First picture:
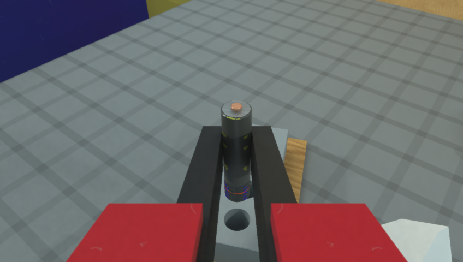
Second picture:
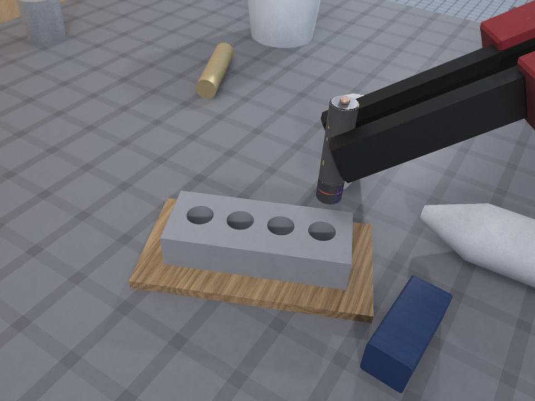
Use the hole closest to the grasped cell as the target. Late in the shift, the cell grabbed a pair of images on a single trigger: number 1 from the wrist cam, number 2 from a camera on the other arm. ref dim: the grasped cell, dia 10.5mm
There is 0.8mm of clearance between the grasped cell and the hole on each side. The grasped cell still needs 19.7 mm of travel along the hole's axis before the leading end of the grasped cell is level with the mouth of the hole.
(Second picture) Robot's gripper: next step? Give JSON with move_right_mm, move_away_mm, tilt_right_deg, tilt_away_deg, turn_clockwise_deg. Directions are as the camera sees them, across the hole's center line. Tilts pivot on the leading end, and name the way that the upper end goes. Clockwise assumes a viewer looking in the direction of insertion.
{"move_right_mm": -0.5, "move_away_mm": -0.2, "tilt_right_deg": 0, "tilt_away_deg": 0, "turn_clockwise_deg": 0}
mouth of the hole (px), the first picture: (237, 219)
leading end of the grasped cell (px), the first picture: (237, 192)
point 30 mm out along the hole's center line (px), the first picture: (237, 174)
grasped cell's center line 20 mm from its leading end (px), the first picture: (236, 158)
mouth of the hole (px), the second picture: (322, 231)
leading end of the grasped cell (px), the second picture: (328, 196)
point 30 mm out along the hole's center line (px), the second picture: (330, 177)
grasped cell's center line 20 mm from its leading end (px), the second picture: (335, 157)
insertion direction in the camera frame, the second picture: [-0.04, 0.75, 0.66]
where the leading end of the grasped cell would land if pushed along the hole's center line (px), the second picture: (323, 230)
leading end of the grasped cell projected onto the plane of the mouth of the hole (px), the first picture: (237, 220)
